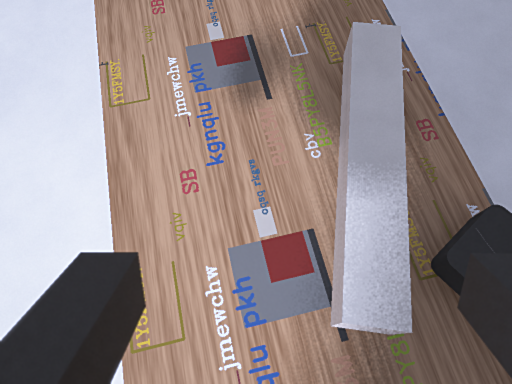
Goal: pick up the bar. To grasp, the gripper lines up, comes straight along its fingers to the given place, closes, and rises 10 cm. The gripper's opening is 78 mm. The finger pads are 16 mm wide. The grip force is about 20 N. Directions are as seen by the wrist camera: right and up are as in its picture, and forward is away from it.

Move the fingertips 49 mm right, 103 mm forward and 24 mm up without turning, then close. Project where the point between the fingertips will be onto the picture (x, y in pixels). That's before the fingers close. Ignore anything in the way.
(368, 187)

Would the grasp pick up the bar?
Yes
